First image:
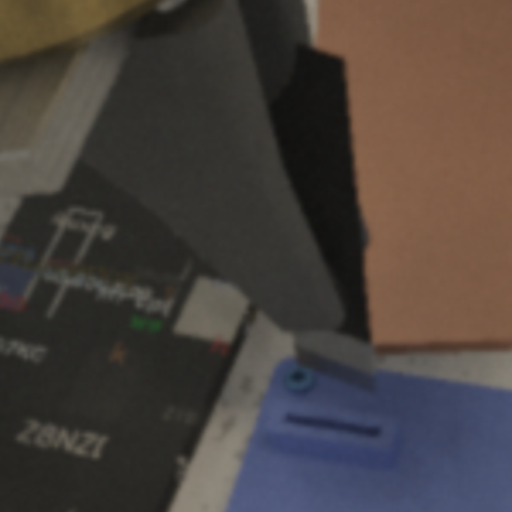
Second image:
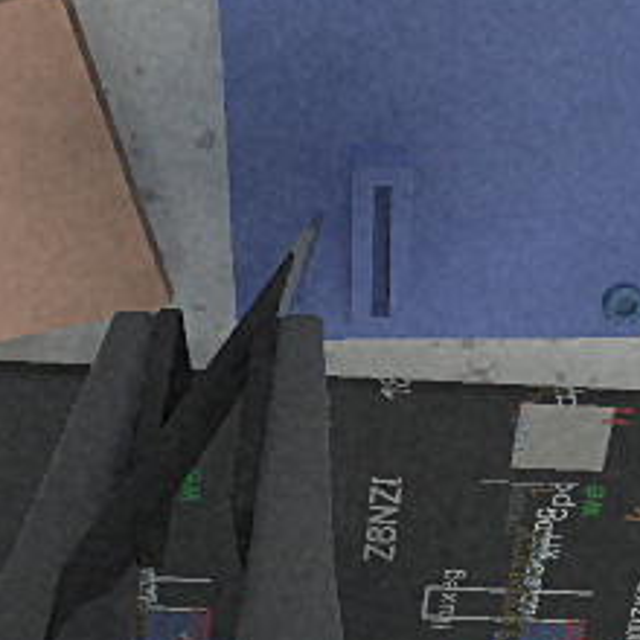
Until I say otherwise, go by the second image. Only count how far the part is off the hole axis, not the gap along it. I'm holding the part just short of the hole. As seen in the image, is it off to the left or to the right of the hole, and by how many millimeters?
To the left, 8.9 mm
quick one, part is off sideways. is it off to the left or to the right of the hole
to the left
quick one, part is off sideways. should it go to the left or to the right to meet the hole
to the right
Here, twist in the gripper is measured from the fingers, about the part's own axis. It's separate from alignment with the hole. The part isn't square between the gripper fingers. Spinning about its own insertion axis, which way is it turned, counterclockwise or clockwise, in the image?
clockwise
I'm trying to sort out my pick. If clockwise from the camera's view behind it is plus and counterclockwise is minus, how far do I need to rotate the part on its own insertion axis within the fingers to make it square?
-17°
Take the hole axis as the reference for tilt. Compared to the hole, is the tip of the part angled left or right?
Right.
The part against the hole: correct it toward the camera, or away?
toward the camera
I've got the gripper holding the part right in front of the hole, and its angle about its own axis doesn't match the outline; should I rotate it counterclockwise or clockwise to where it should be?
Rotate it 17° counterclockwise.
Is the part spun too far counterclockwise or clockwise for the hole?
Clockwise
